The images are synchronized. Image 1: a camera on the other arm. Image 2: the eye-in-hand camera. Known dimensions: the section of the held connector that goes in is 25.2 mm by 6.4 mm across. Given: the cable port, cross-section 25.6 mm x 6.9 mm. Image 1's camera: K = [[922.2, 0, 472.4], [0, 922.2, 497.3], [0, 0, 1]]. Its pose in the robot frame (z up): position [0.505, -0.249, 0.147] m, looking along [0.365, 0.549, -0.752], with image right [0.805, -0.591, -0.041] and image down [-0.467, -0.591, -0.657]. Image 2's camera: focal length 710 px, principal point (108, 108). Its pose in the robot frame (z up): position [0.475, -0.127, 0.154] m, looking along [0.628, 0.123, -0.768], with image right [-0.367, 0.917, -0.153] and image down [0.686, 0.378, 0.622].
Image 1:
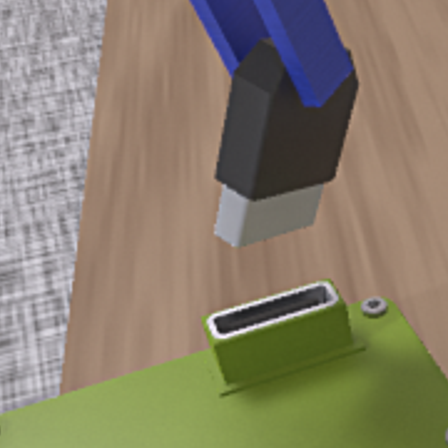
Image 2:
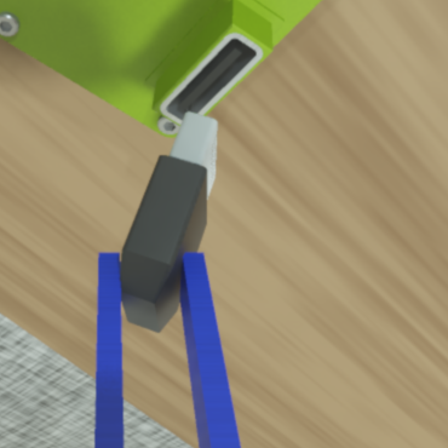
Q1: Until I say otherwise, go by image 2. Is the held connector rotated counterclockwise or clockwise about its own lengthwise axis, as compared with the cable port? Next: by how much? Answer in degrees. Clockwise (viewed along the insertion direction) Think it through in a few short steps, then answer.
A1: Across its leading end, its midline runs from (186, 142) to (216, 150)
Matched to the cable port, that would run from (188, 138) to (213, 154)
So it's rolled about 34° counterclockwise
=> Counterclockwise, 34°
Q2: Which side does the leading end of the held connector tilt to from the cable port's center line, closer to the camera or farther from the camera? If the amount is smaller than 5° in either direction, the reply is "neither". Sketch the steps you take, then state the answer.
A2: If it were straight, the held connector would be seen about 42° from end-on
It's seen about 62° from end-on
Its rear end leans 62 - 42 = 20° farther from the camera, so its leading end points closer to the camera
=> Closer
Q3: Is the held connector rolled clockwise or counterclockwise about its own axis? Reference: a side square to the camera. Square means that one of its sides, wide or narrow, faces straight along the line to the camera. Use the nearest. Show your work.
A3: Across its leading end, its midline runs from (186, 142) to (216, 150)
Square to the camera, that would run from (186, 141) to (216, 152)
So it's rolled about 9° counterclockwise
=> Counterclockwise
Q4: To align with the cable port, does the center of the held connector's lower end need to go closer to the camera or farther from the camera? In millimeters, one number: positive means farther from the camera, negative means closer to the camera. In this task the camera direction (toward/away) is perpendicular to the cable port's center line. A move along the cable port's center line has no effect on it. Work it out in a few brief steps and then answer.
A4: Image 2: leading end at (201, 146), cable port at (209, 82)
Image 1: leading end at (266, 228), cable port at (273, 309)
Let g be the gap along the axis, d the offset away from image 2's camera, and s the offset to the right in image 2
s ≈ -0.6 mm
In image 2 it looks 13.3 mm out along the axis: 0.59 g + 0.8 d = 13.3
In image 1 it looks 2.6 mm across the axis (right is positive): 0.73 d - 0.68 s = 2.6
Solving: g = 18.5 mm, d = 3.0 mm
=> -3.0
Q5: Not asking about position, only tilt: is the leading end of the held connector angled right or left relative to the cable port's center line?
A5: Right
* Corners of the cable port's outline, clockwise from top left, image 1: (211, 318), (324, 284), (334, 300), (219, 336)
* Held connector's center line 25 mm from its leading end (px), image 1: (293, 107)
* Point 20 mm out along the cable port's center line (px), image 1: (252, 228)
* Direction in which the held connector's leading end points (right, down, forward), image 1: [-0.33, 0.73, 0.59]
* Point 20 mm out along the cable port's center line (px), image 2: (204, 141)
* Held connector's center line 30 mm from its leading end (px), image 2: (152, 281)
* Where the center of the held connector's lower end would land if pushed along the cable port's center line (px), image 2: (205, 92)
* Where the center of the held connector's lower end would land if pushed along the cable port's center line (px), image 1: (284, 302)
